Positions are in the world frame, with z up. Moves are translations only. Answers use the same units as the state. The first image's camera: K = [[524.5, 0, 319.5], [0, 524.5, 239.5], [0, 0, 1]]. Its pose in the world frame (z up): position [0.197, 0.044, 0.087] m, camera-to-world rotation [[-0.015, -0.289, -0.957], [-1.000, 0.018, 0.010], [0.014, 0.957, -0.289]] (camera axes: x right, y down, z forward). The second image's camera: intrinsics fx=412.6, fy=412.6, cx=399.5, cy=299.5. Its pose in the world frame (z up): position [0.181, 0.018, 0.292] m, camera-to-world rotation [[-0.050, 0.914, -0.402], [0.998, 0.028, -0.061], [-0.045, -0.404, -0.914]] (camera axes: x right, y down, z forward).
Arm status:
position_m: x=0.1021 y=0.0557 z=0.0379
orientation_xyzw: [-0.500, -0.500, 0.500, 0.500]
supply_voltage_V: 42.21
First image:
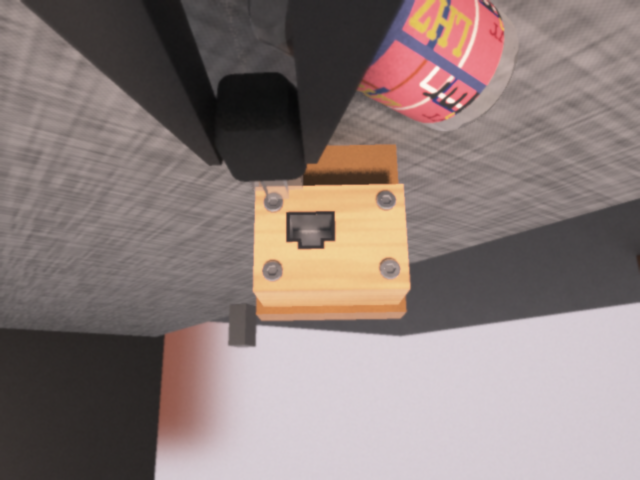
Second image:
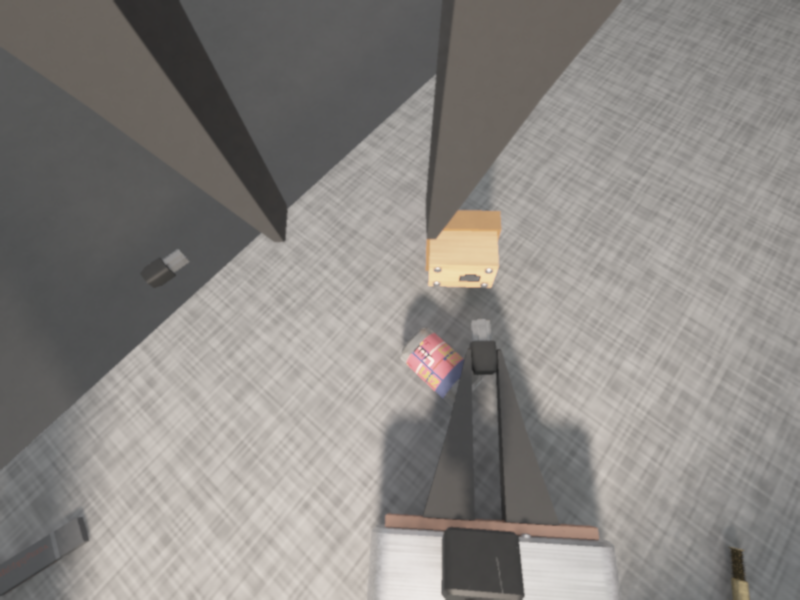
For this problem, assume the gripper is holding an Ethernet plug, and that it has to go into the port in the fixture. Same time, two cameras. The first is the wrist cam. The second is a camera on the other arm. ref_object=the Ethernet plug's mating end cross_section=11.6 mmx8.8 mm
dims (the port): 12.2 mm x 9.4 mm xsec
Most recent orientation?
[-0.500, -0.500, 0.500, 0.500]
